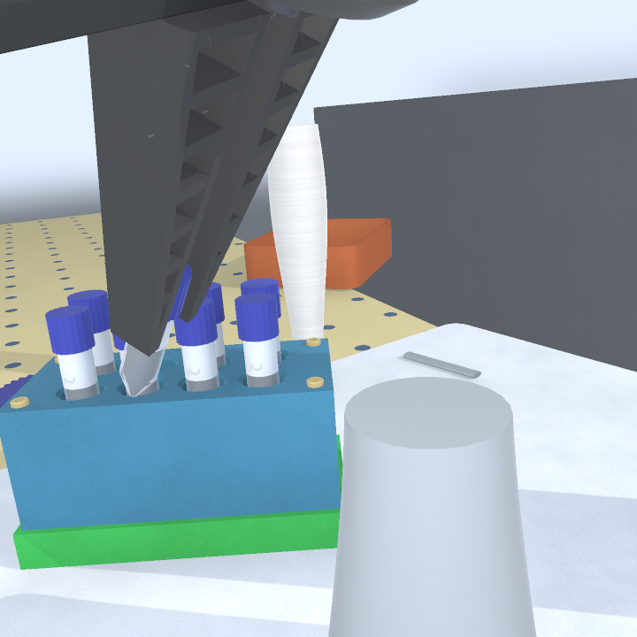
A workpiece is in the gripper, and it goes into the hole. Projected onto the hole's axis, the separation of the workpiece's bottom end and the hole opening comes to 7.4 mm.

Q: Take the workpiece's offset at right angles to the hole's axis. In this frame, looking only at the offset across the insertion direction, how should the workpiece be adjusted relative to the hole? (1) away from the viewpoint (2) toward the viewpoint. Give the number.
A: 1

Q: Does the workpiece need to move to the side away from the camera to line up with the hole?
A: Yes

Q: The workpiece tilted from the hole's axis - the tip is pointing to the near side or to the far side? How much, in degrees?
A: far side, 30.0°

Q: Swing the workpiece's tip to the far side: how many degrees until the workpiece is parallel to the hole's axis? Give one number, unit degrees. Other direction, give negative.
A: -30.0

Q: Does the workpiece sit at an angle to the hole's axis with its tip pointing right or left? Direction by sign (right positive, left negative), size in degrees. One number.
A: -15.2
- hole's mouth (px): (155, 363)
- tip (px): (133, 393)
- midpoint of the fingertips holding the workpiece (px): (155, 323)
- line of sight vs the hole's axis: 70.3°
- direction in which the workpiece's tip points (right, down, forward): [-0.34, 0.71, 0.62]
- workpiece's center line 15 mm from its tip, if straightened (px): (125, 344)
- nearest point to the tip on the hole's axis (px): (152, 344)
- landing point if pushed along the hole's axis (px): (137, 417)
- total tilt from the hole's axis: 33.3°
